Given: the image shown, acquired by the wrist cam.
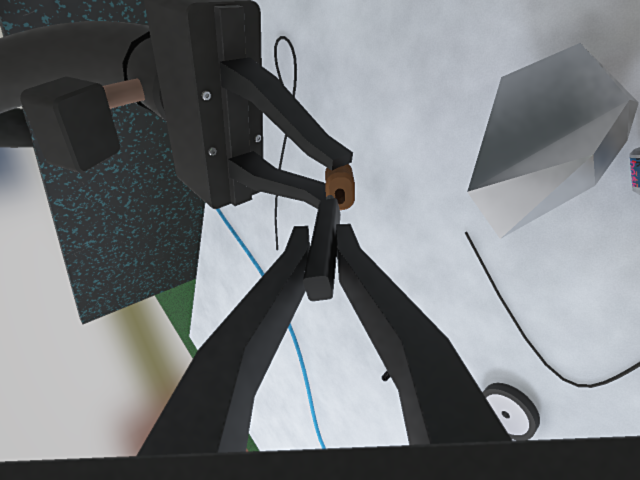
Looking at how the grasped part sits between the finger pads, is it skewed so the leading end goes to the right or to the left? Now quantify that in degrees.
5.3° right

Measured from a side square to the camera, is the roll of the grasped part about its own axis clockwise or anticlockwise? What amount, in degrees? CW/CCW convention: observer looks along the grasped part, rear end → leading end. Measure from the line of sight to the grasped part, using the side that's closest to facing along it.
20.1° anticlockwise

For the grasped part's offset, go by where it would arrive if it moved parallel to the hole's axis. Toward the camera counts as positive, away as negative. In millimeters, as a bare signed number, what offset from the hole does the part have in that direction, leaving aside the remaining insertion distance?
3

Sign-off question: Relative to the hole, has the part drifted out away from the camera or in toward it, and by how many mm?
In toward the camera, 3 mm

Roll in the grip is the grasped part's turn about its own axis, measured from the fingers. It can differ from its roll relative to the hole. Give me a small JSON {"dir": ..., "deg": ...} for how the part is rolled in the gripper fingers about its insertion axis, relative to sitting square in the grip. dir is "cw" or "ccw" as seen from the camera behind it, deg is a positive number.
{"dir": "ccw", "deg": 10.2}

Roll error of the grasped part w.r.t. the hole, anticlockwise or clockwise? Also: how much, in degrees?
10.3° anticlockwise

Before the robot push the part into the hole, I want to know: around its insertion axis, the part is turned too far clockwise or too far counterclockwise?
Too far counterclockwise

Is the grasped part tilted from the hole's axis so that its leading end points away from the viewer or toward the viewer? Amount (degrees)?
0.7° away

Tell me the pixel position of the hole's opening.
(339, 196)

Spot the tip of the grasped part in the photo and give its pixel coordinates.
(331, 201)

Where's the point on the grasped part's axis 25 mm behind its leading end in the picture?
(326, 231)

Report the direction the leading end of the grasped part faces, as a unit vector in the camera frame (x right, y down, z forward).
[0.08, -0.51, 0.86]

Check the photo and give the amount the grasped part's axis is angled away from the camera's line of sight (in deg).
26.4

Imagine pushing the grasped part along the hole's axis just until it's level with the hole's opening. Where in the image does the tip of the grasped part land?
(330, 191)

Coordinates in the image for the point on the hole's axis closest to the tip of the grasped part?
(341, 206)
